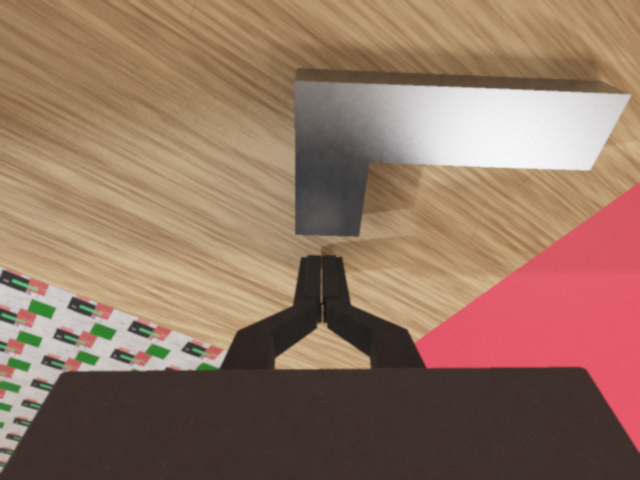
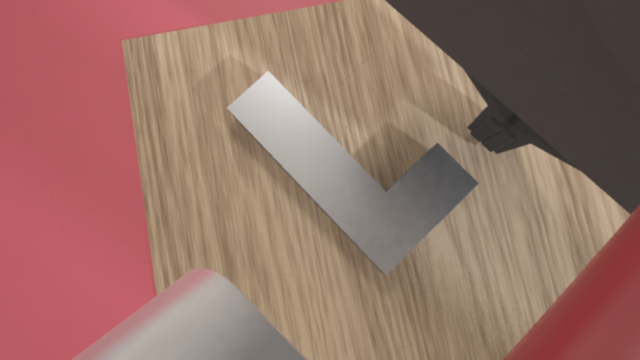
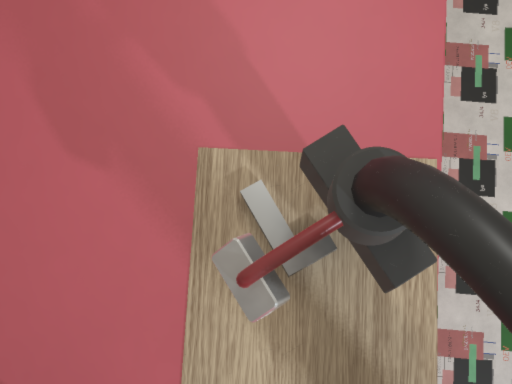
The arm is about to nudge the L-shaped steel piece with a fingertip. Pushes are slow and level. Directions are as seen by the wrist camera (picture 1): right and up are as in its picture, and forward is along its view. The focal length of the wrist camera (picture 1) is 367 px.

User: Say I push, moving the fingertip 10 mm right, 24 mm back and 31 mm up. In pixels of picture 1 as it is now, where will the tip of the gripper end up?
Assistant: [347, 191]

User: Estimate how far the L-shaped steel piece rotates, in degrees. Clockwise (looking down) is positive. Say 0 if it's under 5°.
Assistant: 9
